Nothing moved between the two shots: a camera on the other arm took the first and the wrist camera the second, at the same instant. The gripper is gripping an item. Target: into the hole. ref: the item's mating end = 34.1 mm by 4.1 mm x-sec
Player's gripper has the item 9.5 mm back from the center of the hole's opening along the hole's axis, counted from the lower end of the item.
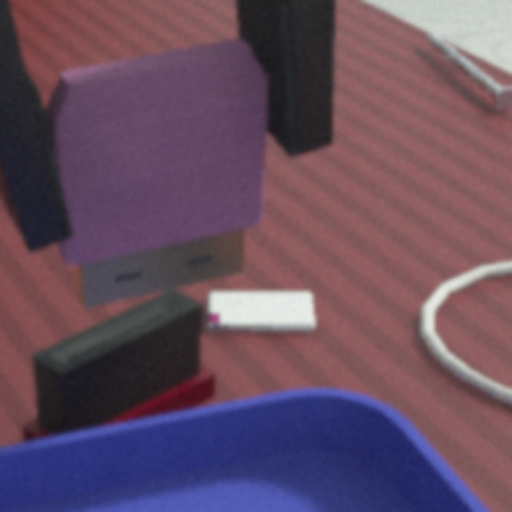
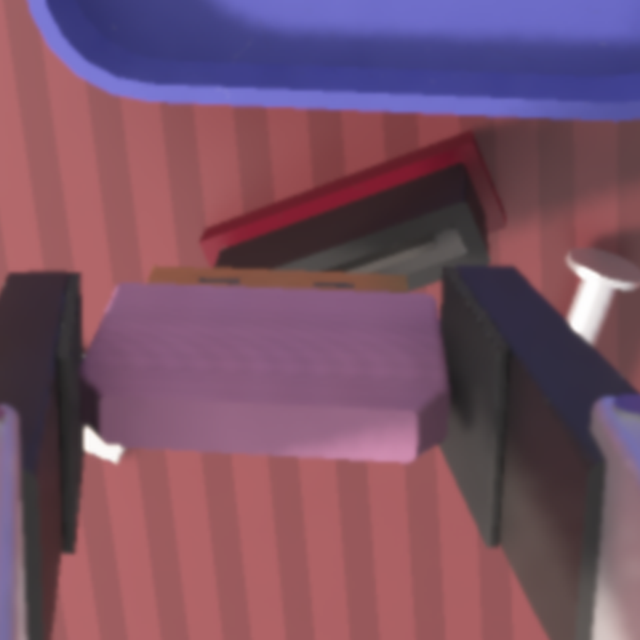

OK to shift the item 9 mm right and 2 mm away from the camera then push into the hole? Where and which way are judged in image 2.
Not yet. Swing the item's rear end 2.1 degrees left and 3.8 degrees away from the camera, pivoting on its leading end. Twist it 24.0 degrees counterclockwise, as seen from its rear end. Then make that move, and slide it straight in.
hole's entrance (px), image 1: (119, 328)
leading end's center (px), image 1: (161, 286)
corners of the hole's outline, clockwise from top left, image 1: (48, 355), (171, 296), (186, 304), (63, 363)
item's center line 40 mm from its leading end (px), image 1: (156, 86)
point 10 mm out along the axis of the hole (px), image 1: (118, 284)
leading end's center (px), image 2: (278, 283)
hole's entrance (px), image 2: (343, 279)
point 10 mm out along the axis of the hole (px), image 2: (338, 309)
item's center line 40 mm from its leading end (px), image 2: (258, 411)
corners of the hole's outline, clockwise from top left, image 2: (225, 304), (454, 224), (466, 253), (237, 332)
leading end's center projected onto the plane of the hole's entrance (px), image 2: (285, 257)
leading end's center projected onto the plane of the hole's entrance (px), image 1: (161, 328)
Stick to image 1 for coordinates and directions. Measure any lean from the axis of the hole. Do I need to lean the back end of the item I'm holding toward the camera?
No.
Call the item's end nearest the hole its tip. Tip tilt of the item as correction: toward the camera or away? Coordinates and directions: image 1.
As correction, the tip should be tilted 4.0° toward the camera.
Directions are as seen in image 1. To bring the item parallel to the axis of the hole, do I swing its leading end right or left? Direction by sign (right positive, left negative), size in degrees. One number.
-1.5
